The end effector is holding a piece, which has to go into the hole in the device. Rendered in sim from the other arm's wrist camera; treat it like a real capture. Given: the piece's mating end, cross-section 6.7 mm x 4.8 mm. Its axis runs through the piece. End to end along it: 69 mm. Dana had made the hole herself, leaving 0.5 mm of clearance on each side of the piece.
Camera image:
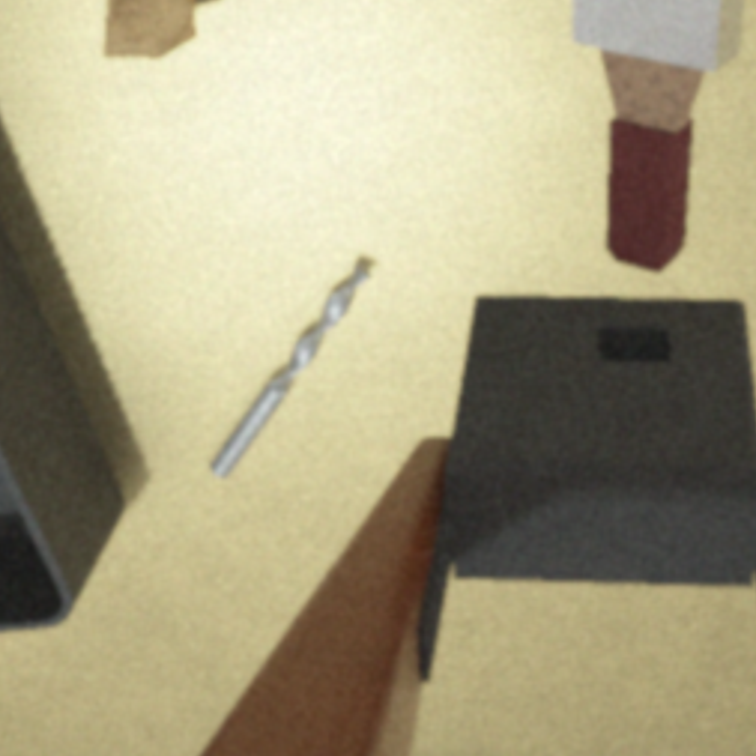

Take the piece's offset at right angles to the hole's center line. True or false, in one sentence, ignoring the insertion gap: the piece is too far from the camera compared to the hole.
True, it is too far from the camera.

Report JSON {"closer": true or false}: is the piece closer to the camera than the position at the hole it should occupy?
{"closer": false}

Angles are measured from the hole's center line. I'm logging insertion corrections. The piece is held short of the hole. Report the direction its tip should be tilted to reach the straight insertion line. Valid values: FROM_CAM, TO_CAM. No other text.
FROM_CAM

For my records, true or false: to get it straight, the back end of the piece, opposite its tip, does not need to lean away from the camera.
True

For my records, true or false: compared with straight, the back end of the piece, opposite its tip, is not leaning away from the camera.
False

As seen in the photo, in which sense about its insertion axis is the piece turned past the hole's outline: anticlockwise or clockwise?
clockwise

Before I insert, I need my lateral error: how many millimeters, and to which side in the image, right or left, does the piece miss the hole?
0.7 mm, right

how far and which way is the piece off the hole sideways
0.7 mm right

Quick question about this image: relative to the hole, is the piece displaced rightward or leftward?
It's displaced rightward.
